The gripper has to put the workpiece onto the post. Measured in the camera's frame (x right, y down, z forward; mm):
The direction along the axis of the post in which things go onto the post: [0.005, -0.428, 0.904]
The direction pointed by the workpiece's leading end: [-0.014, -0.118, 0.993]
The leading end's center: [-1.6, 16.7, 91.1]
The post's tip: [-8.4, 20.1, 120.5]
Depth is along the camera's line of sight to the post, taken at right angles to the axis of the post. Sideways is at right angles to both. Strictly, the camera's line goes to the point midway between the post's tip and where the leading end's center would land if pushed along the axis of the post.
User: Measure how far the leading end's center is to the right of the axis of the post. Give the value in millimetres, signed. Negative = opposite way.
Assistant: 5.6

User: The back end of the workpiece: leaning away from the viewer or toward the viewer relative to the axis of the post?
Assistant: Toward

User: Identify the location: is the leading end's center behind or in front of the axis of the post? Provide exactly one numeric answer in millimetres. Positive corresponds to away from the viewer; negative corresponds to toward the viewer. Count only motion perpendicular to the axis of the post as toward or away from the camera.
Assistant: -16.3
